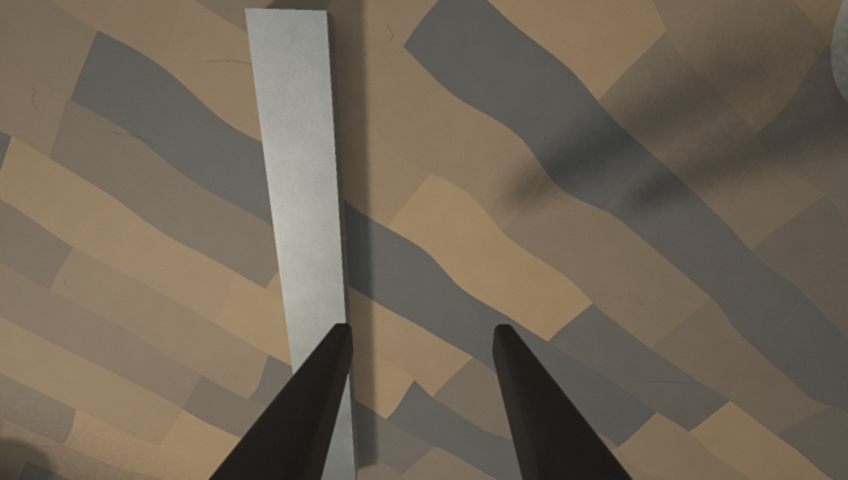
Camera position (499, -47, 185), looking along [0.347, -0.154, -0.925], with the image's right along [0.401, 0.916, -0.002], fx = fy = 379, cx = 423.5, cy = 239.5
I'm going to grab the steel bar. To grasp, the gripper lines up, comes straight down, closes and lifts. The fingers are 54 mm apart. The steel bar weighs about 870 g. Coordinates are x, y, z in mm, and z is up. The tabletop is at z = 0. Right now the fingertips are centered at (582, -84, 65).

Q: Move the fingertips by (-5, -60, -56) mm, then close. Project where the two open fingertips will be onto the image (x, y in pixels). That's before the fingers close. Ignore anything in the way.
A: (268, 304) and (368, 305)

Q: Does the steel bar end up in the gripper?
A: Yes.
